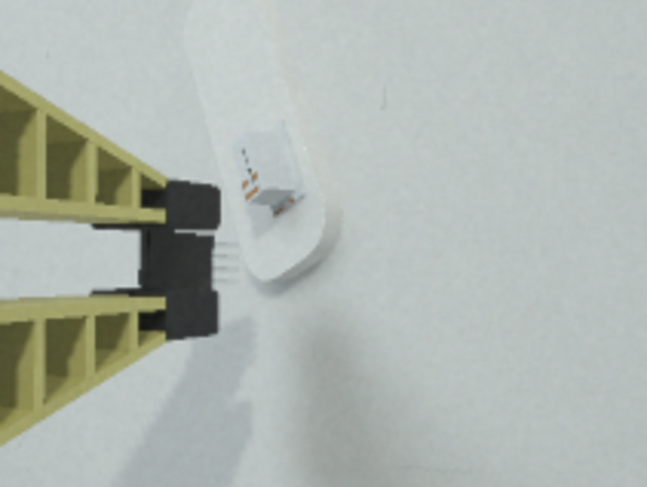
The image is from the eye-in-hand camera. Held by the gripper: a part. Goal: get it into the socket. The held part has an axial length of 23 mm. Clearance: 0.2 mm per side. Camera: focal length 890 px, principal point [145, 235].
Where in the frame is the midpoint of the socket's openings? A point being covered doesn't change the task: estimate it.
[247, 166]

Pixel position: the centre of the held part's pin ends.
[237, 263]

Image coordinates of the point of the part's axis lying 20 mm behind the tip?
[156, 259]

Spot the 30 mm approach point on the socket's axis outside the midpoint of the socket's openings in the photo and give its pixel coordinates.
[128, 157]

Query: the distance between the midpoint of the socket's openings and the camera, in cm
19.7 cm

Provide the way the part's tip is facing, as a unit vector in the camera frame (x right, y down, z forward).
[0.85, 0.06, 0.52]

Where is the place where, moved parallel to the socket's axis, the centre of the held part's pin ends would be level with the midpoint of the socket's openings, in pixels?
[263, 263]

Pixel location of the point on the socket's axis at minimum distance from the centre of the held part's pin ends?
[222, 164]

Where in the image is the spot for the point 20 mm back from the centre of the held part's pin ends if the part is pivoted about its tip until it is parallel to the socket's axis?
[156, 263]

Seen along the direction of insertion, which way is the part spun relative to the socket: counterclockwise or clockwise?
It's spun clockwise.

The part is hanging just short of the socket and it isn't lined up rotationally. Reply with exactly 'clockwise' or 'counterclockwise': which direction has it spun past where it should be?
clockwise

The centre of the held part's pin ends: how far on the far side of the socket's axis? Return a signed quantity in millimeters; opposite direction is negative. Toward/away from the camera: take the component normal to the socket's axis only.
-7.0

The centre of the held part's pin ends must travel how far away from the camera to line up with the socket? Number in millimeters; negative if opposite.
7.0

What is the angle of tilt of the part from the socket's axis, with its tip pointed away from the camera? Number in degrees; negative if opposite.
0

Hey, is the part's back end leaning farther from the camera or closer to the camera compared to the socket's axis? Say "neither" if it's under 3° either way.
neither
